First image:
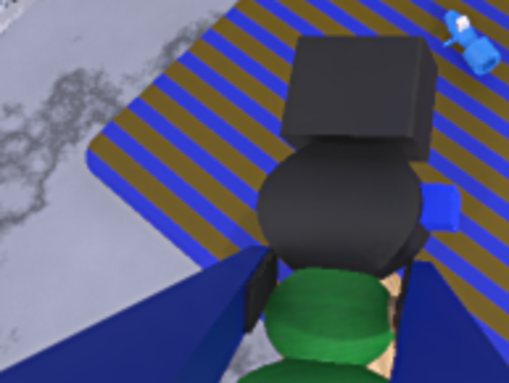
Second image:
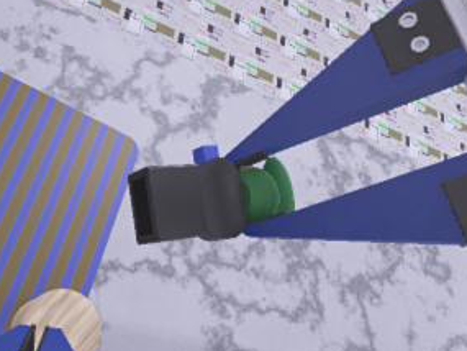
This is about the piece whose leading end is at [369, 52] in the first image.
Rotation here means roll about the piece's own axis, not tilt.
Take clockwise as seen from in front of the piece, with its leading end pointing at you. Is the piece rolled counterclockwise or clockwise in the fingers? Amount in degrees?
Clockwise, 12°
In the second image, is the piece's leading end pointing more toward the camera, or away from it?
Toward
